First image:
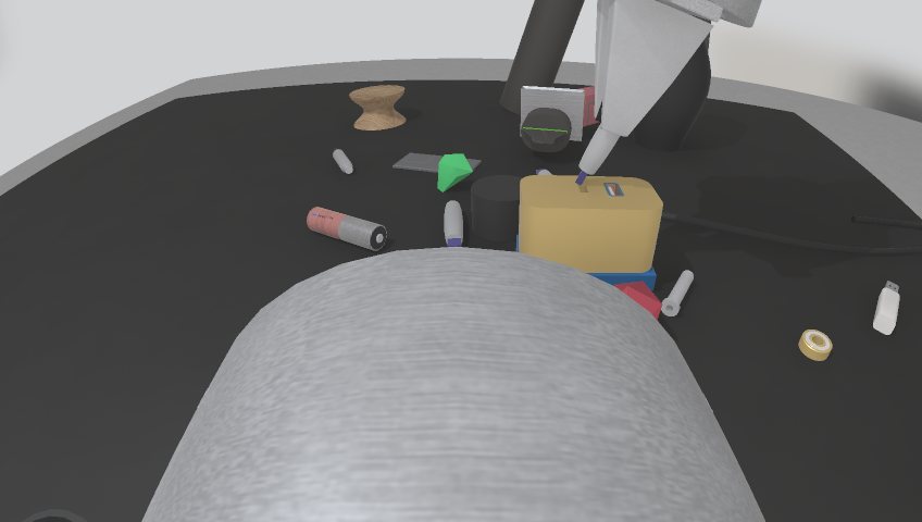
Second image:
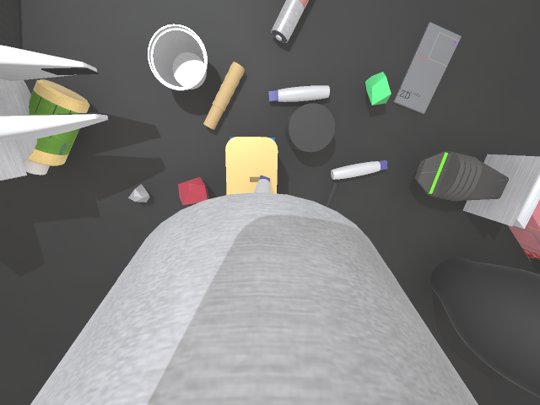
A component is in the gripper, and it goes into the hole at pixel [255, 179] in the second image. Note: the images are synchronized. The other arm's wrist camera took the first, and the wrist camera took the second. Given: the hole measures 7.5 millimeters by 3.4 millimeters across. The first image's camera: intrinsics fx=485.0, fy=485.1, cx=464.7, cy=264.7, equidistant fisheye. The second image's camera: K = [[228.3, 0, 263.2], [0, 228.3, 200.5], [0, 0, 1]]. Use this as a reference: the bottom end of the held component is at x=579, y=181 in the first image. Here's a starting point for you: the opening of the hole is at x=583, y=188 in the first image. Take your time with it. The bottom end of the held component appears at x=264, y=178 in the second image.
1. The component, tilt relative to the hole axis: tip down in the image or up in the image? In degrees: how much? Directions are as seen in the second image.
23.5 degrees up

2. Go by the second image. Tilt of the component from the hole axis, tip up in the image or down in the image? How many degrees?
23.5 degrees up
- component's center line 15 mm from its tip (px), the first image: x=594, y=155
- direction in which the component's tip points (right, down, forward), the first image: [-0.37, 0.70, 0.62]

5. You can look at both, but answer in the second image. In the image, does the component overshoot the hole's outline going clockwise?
Yes.

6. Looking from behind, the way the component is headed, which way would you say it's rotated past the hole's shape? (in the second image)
Clockwise.
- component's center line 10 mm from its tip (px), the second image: x=263, y=186

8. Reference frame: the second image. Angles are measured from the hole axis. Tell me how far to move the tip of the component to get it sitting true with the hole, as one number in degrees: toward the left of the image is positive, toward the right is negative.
6.6°

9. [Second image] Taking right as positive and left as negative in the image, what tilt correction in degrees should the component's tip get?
-6.6°

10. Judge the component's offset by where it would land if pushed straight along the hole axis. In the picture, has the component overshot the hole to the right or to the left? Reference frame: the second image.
It has overshot to the right.

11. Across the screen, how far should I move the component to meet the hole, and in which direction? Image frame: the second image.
6 mm to the left

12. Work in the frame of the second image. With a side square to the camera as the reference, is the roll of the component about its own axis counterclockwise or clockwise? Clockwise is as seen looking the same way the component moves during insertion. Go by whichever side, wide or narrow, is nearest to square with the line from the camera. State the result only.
clockwise
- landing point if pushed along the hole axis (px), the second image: x=264, y=178
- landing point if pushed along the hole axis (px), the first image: x=578, y=183

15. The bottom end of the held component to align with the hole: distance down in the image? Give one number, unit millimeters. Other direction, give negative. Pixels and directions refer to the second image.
1

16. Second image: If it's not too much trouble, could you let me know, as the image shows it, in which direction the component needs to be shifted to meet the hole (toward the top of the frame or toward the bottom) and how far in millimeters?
Toward the bottom of the frame, 1 mm
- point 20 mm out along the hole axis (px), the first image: x=586, y=147
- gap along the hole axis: 1 mm

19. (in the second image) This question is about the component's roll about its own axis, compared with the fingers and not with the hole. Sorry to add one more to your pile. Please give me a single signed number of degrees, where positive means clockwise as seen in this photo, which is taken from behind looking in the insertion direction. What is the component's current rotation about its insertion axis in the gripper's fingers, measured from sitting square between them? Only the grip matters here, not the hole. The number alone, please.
17.7
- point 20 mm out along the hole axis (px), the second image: x=255, y=184

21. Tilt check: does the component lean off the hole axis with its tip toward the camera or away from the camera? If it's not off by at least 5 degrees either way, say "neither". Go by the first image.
neither

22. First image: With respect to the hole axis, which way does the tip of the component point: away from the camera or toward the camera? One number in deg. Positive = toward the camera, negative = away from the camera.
-2.0
